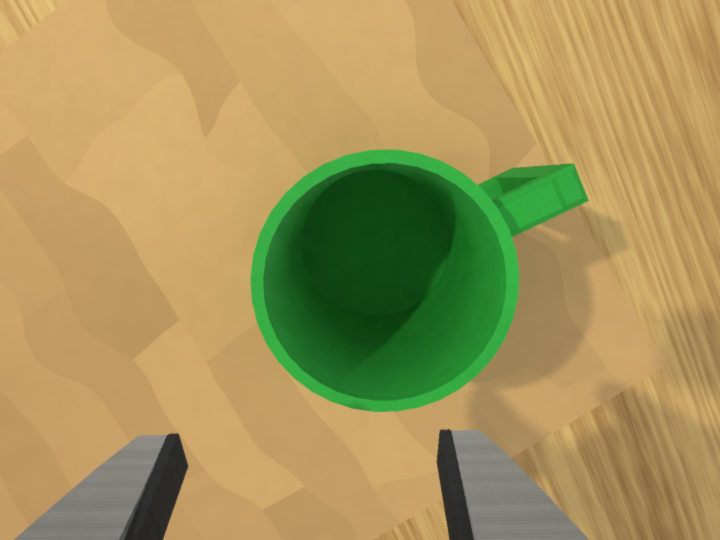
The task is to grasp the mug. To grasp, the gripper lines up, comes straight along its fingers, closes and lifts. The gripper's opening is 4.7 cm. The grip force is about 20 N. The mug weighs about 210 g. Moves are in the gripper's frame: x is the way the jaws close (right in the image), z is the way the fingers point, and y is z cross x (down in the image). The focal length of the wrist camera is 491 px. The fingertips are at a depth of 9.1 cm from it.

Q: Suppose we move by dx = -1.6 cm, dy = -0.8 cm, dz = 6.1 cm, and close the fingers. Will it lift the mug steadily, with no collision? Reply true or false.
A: true

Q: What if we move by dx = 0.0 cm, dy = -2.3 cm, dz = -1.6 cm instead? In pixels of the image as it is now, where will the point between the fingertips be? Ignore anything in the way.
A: (289, 427)

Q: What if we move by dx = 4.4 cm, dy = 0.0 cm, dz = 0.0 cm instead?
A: (545, 443)
